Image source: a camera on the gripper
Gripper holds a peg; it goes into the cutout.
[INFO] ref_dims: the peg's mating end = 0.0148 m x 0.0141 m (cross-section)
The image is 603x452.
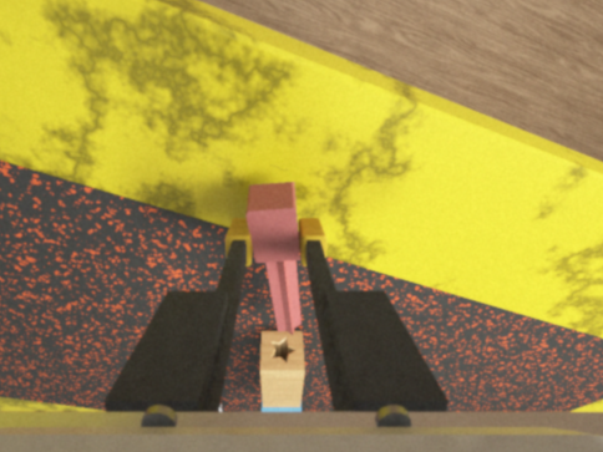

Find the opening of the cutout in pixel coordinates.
[282, 349]
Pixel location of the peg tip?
[288, 324]
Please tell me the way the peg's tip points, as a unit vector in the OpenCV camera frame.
[0.10, 0.75, 0.66]
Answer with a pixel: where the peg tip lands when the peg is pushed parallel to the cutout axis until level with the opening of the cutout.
[287, 350]
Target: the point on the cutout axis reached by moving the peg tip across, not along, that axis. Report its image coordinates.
[282, 324]
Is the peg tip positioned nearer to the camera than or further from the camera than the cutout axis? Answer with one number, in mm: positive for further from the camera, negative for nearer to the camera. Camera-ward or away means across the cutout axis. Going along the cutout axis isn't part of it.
0.0
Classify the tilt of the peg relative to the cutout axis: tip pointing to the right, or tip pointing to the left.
right
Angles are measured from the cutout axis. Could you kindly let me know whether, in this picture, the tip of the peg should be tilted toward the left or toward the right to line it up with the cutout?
The tip should be tilted toward the left.
